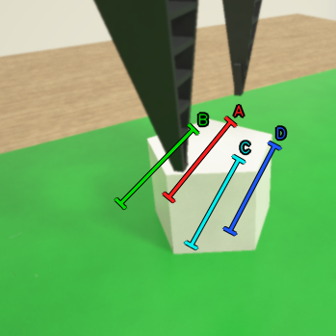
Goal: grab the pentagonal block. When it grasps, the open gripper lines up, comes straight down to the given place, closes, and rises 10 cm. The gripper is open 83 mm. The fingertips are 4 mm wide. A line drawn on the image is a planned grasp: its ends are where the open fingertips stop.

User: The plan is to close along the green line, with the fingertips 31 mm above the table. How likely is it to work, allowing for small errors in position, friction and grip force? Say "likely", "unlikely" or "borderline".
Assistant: unlikely
